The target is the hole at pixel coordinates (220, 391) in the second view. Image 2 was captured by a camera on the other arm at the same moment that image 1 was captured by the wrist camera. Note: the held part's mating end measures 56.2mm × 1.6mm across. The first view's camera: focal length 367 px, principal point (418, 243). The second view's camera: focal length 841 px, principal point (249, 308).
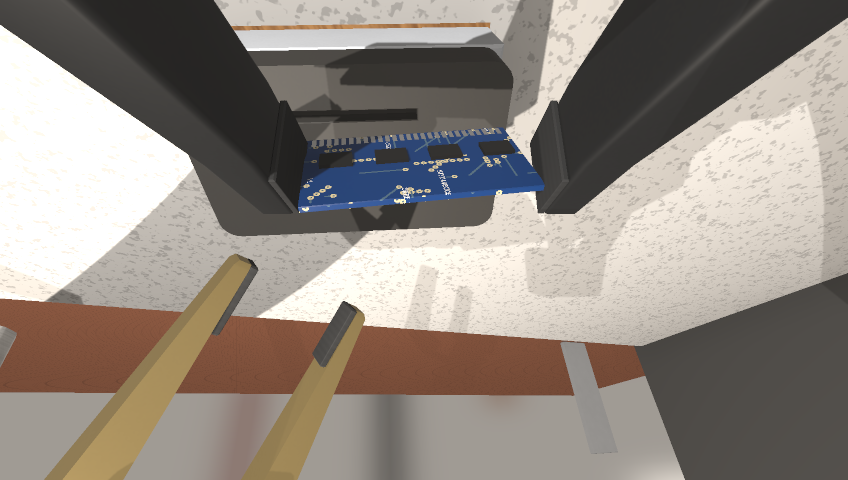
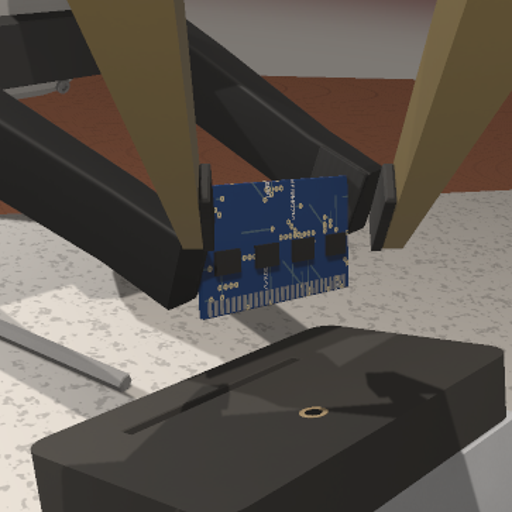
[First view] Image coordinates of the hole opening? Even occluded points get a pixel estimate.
(326, 116)
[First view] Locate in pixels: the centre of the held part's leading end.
(408, 136)
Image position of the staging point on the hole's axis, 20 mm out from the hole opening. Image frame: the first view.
(317, 145)
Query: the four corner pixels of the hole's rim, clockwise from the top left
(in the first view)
(230, 113), (417, 108), (417, 119), (234, 124)
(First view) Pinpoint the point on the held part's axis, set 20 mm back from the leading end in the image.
(419, 172)
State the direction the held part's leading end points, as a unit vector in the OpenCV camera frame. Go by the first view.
[-0.16, -0.66, 0.73]
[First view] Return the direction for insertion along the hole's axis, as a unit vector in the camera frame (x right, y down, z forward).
[-0.07, -0.66, 0.75]
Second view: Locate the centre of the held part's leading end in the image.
(280, 301)
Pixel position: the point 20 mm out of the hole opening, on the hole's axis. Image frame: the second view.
(210, 312)
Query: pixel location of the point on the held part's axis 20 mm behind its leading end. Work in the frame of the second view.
(278, 224)
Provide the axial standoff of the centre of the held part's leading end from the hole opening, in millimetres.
16
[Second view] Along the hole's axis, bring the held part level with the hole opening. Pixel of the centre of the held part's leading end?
(286, 361)
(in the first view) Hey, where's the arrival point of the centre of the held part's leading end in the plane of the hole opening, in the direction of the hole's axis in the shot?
(405, 113)
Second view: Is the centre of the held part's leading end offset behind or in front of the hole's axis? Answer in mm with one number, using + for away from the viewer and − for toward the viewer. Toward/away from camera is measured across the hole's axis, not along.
18
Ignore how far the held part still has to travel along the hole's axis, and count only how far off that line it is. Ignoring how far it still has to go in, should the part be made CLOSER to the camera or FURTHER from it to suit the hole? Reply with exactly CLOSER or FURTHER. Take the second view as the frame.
CLOSER
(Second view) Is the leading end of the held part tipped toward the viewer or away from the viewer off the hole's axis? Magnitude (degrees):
3° toward
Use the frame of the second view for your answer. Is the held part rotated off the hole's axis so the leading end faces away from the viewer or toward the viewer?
toward
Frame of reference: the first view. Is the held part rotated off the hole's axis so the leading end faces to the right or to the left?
left
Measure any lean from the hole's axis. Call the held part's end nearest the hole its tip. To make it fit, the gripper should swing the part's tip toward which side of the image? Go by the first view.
Right
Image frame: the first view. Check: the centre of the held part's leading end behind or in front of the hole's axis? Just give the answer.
in front
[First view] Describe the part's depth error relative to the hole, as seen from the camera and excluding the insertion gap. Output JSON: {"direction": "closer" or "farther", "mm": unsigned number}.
{"direction": "closer", "mm": 5}
